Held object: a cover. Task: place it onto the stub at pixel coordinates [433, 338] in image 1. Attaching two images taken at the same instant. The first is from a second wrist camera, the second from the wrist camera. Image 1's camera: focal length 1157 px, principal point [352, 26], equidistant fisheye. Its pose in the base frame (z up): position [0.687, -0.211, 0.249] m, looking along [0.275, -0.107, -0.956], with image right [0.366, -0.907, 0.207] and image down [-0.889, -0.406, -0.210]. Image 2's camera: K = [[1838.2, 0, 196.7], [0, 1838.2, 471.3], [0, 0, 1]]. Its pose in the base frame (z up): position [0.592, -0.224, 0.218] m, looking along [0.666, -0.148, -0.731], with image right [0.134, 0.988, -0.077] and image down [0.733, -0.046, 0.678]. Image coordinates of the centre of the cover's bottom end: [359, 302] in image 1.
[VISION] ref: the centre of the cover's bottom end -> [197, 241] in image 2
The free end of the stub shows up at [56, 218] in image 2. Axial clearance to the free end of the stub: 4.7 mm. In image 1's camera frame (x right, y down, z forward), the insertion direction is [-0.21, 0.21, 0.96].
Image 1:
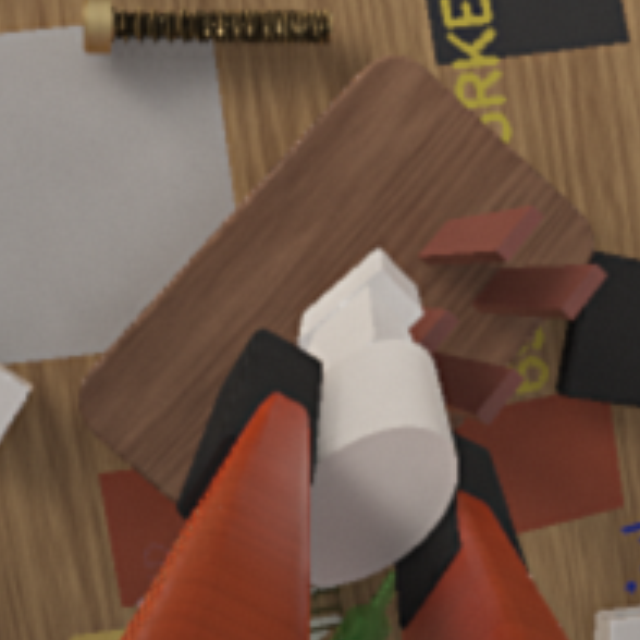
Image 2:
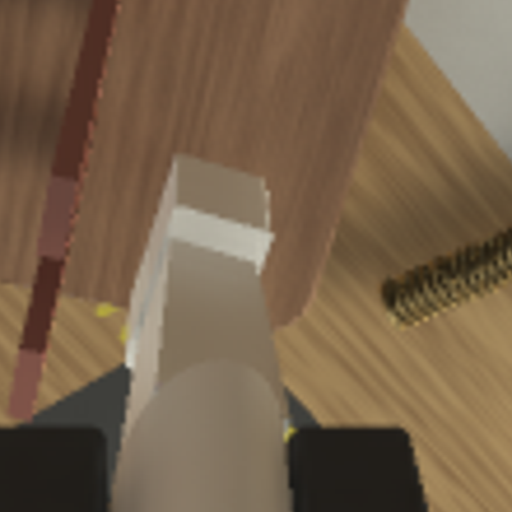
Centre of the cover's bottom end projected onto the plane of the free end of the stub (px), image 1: [353, 302]
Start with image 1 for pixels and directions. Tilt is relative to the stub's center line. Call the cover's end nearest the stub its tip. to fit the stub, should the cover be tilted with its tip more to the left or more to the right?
left
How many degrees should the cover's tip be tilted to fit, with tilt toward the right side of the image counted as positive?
-12°
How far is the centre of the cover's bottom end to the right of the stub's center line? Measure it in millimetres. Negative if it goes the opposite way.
-14
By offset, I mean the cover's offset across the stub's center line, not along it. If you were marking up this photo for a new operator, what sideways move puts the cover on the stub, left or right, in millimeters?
Right, 14 mm
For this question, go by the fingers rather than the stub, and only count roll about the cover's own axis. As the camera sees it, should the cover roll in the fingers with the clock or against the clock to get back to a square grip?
against the clock
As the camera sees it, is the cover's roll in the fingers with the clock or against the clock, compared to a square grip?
with the clock
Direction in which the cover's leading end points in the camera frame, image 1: [0.00, 0.01, 1.00]
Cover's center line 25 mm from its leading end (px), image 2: [197, 336]
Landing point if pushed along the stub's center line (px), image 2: [200, 214]
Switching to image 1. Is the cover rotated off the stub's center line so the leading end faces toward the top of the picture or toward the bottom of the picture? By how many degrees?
Up, 12°
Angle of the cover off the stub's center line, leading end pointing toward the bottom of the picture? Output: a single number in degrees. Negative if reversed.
-12
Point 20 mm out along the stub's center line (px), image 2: [28, 339]
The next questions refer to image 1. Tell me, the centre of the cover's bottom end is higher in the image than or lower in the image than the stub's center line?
Higher
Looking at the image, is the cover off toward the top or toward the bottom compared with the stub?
It's off toward the top of the image.
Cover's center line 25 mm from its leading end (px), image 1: [360, 343]
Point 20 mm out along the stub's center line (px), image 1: [470, 345]
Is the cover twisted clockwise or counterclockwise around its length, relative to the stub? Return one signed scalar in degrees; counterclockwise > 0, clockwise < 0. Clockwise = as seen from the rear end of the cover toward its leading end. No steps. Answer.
-5
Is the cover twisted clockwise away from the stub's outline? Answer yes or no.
Yes
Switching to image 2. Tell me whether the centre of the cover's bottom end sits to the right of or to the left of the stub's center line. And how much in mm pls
Right, 14 mm
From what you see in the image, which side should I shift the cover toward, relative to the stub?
The left
